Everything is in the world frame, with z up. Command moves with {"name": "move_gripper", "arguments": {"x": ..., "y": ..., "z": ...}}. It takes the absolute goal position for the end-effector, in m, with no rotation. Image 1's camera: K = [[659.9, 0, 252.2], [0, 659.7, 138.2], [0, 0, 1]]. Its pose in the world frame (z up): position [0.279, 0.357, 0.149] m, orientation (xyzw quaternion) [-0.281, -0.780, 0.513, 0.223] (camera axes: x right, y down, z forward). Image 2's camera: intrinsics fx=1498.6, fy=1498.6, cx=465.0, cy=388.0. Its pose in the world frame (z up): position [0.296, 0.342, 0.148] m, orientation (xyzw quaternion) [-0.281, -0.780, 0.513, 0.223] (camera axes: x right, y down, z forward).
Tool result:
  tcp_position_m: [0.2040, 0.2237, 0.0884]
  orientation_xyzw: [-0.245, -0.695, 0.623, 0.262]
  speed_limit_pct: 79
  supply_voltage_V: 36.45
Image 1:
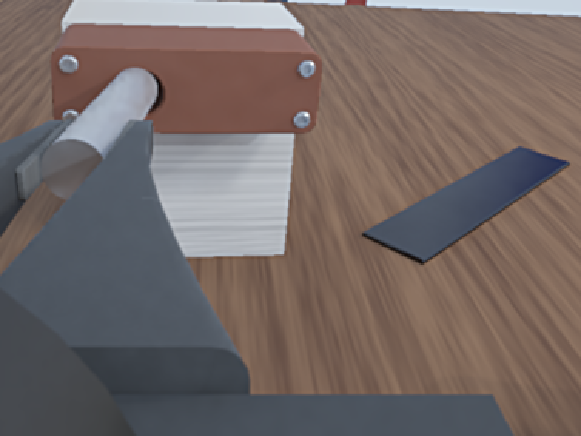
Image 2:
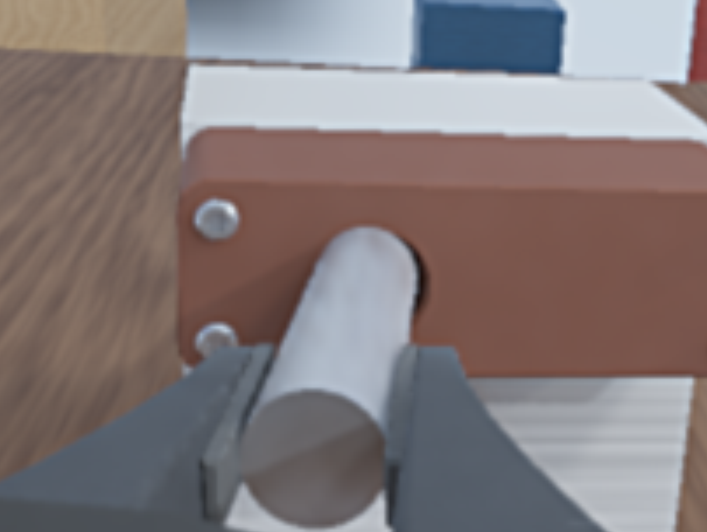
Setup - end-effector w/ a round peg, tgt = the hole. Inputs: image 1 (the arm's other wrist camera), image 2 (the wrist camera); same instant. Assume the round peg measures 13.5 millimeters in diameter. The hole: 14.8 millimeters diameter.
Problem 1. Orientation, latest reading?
[-0.245, -0.695, 0.623, 0.262]

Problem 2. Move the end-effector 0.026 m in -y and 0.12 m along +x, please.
{"name": "move_gripper", "arguments": {"x": 0.3240, "y": 0.1977, "z": 0.0884}}

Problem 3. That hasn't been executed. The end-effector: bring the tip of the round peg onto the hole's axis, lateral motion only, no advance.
{"name": "move_gripper", "arguments": {"x": 0.2030, "y": 0.2244, "z": 0.0857}}
